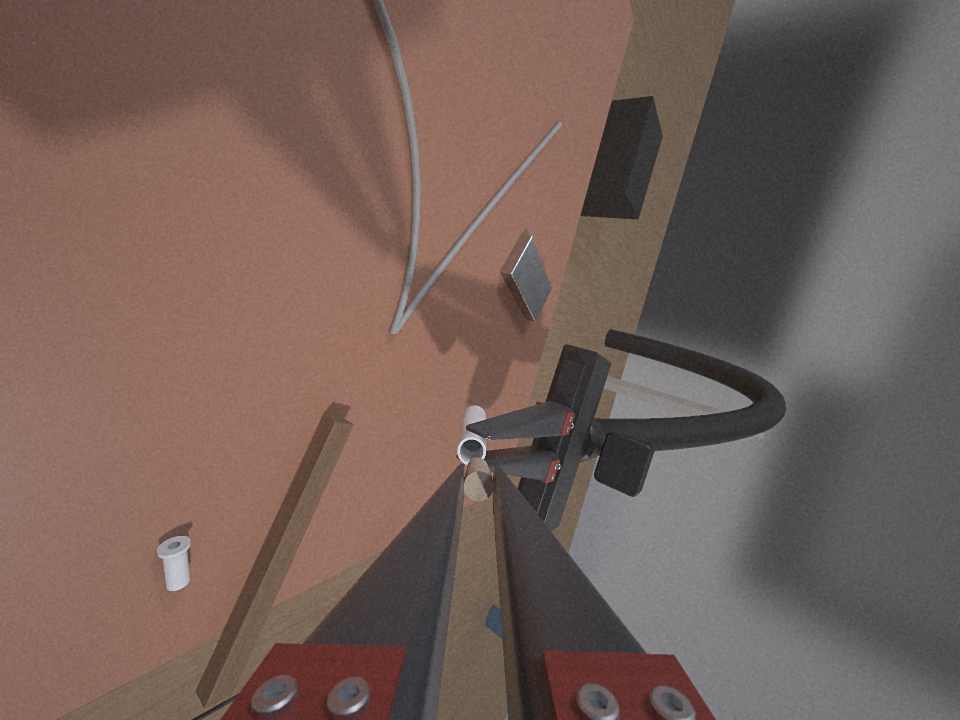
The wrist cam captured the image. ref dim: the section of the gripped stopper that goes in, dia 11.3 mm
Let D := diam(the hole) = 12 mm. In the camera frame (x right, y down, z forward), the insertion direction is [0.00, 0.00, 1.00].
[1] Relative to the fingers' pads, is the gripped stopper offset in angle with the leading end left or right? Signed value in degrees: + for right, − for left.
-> -2

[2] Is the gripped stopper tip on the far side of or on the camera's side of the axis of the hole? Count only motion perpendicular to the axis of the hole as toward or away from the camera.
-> Far side

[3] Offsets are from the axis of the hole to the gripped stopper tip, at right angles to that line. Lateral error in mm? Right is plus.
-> 3.2 mm

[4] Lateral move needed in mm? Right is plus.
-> -3.2 mm
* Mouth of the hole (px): (471, 451)
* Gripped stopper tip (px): (477, 467)
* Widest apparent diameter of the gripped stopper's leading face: 21 px
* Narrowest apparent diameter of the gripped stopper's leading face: 21 px
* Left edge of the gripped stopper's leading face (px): (467, 467)
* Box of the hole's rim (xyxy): [459, 439, 483, 463]
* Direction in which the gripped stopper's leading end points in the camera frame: [-0.03, 0.00, 1.00]

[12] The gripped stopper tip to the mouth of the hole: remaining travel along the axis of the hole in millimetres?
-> Can't tell exactly when looking along the axis: roughly 13 to 33 mm. A look from the side would help.
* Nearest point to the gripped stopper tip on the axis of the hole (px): (470, 461)
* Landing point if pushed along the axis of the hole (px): (477, 457)
